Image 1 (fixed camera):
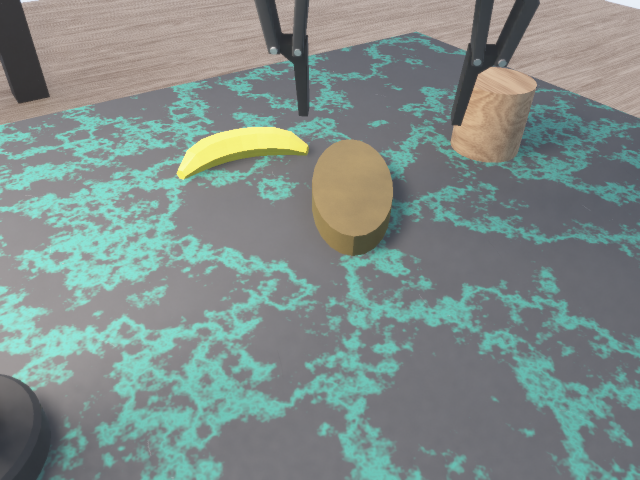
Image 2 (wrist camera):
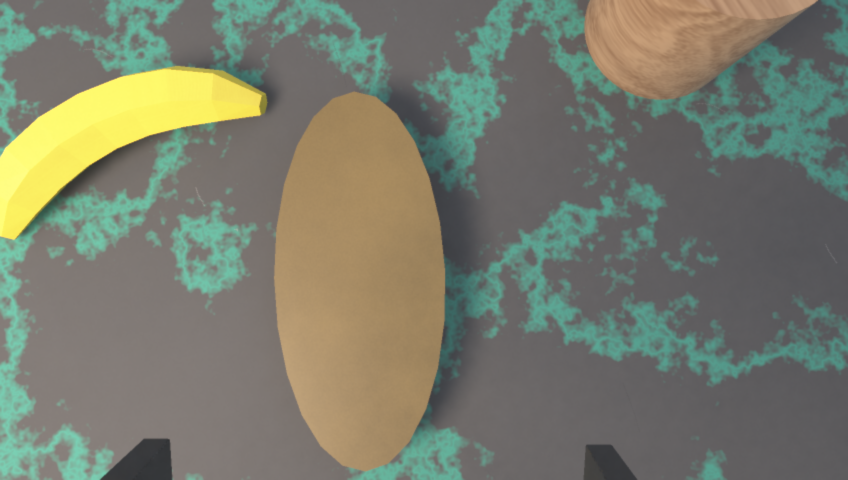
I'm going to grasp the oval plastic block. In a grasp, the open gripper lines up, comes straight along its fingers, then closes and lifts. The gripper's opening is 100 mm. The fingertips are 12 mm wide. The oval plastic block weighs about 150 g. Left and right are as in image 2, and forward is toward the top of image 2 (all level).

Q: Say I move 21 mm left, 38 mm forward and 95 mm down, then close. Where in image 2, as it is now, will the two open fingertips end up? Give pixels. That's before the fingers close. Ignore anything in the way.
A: [229, 301] and [464, 304]

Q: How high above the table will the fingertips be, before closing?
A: 12 mm

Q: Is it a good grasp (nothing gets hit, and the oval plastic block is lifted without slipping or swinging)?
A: Yes
